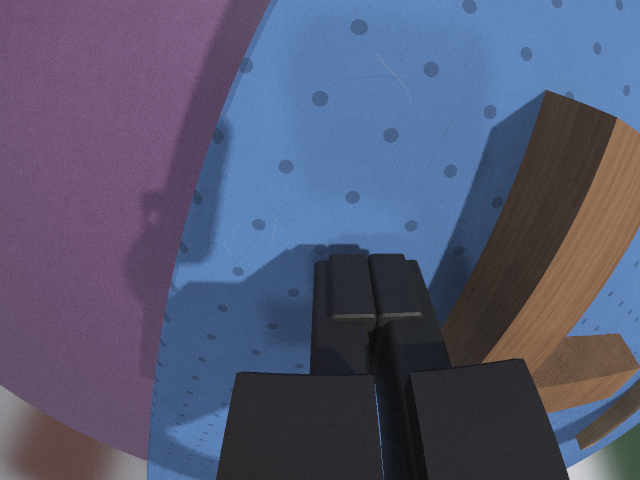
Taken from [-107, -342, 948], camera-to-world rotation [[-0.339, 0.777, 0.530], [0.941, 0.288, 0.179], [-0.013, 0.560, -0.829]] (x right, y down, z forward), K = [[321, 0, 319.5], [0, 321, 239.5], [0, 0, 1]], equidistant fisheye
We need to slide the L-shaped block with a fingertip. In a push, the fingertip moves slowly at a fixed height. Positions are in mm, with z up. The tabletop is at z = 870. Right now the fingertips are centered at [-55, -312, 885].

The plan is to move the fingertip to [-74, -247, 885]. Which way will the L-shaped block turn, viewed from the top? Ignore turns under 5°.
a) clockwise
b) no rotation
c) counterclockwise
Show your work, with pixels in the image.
The push goes from [363, 292] to [556, 293].
In the image, it goes mostly right.
The center of mass is at [547, 344].
The push's line passes above the center of mass.
Pushing right, above the center of mass, turns it clockwise.
Answer: a
